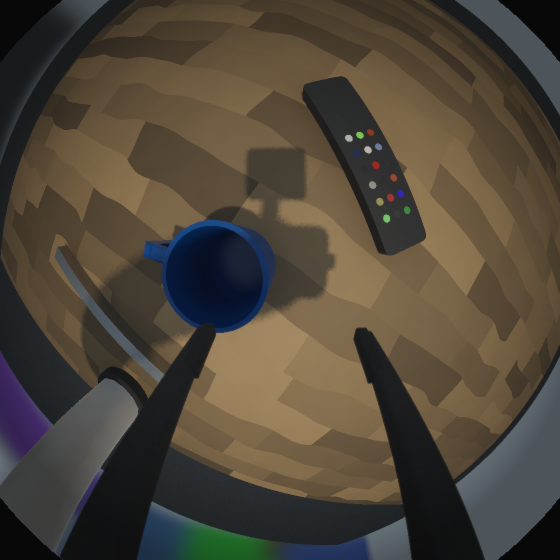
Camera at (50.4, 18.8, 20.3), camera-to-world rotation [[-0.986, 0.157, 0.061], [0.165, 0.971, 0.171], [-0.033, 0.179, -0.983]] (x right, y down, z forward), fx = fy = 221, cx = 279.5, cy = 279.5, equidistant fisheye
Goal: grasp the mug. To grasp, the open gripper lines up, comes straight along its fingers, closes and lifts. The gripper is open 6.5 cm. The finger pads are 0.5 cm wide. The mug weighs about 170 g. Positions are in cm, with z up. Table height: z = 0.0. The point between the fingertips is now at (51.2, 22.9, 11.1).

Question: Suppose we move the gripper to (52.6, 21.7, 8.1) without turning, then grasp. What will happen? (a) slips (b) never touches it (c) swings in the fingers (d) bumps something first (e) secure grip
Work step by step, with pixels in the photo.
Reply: Open fingertips: (205, 293) and (314, 297)
Their height above the table: 8.1 cm
Way in: clear.
Between the pads: nothing. They close 0.5 cm short of it.
Answer: b
